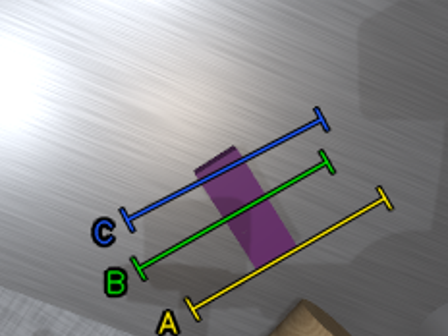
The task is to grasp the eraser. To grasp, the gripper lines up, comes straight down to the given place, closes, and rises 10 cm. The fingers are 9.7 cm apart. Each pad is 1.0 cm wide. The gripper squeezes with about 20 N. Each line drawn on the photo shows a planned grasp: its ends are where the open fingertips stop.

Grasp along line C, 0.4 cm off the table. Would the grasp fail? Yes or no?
No
